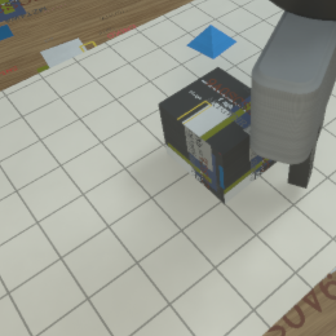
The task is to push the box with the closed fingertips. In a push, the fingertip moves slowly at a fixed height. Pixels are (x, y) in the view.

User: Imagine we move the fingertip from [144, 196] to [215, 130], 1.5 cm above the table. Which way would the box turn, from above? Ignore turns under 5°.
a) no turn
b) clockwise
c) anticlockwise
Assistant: b
